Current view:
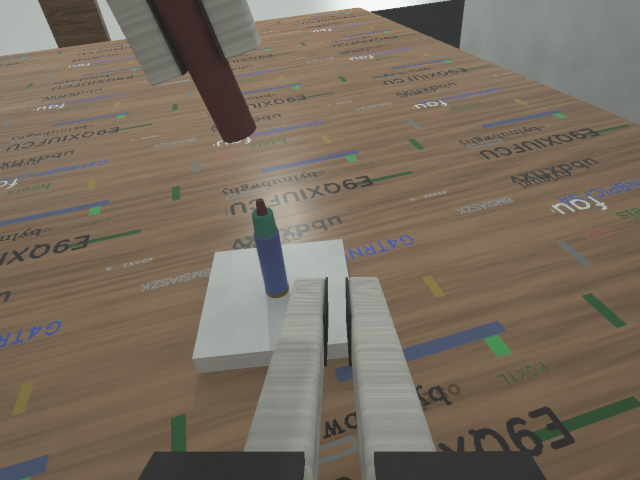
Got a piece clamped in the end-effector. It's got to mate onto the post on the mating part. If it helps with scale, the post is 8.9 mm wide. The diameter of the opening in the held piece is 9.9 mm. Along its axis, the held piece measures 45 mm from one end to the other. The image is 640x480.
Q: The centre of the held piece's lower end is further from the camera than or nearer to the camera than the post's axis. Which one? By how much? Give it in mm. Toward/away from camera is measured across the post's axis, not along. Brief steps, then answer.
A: Lower end at (239, 133), post at (259, 200)
Gap along the axis ≈ 26.2 mm
Pushed straight on, it lands at (253, 200)
Its miss has a component of 1.0 px further from the camera
Scale that way ≈ 1.41 px/mm
Offset = 1.0 / 1.41 = 0.7 mm
=> 0.7 mm further

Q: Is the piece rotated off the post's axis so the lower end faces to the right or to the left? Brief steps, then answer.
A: Lower end at (239, 133)
30 mm back along its center line: (197, 41)
If it were straight, that would be at (219, 36)
The difference has a component of 23.4 px to the left
At about 3.51 px/mm, that's 23.4 / 3.51 = 6.7 mm
Its upper end leans asin(6.7 / 30) = 13° that way, so its lower end points to the right
=> right
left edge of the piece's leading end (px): (223, 140)
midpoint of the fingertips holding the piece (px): (207, 63)
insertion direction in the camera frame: [0.07, 0.79, 0.61]
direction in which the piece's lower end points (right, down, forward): [0.29, 0.74, 0.61]
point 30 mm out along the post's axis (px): (244, 122)
